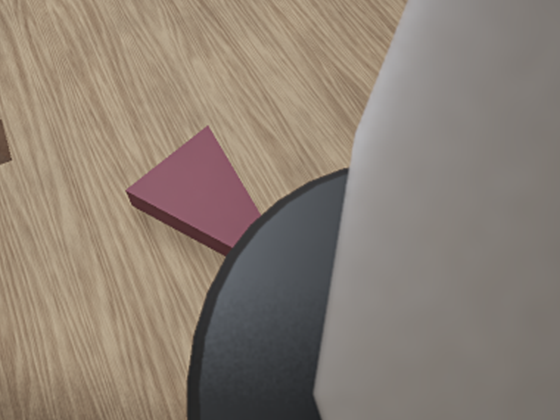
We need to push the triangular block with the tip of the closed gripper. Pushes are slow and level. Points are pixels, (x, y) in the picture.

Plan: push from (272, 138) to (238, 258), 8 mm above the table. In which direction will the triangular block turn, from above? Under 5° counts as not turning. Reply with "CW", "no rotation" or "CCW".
CW
